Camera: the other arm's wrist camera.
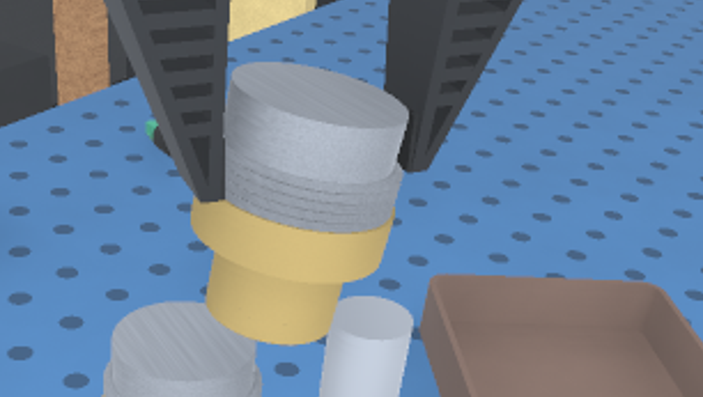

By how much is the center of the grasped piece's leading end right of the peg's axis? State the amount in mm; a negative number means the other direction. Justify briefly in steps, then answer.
Lower end at [268, 311], peg at [371, 317]
Gap along the axis ≈ 4.2 mm
Pushed straight on, it lands at [267, 323]
Its miss has a component of 102.9 px left
Scale that way ≈ 3.51 px/mm
Offset = 102.9 / 3.51 = 29.3 mm
So: -29.3
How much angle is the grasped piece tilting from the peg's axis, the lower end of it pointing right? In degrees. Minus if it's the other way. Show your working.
Lower end at [268, 311]
50 mm back along its center line: [310, 137]
If it were straight, that would be at [284, 137]
The difference has a component of 25.2 px right
At about 4.03 px/mm, that's 25.2 / 4.03 = 6.3 mm
Its rear end leans asin(6.3 / 50) = 7° that way, so its lower end points left
So: -7
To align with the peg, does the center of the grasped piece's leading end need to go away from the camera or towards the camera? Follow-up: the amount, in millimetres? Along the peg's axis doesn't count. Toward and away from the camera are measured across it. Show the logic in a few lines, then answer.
Lower end at [268, 311], peg at [371, 317]
Gap along the axis ≈ 4.2 mm
Pushed straight on, it lands at [267, 323]
Its miss has a component of 19.4 px towards the camera
Scale that way ≈ 1.85 px/mm
Offset = 19.4 / 1.85 = 10.5 mm
So: Away, 10.5 mm
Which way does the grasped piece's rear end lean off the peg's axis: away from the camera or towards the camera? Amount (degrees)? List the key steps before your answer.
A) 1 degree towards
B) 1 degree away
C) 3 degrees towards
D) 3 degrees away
If it were straight, the grasped piece would be seen about 59° from end-on
It's seen about 62° from end-on
Its rear end leans 62 - 59 = 3° away from the camera, so its lower end points towards the camera
So: D
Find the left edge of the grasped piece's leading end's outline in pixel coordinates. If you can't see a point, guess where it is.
[206, 296]
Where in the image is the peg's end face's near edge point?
[370, 339]
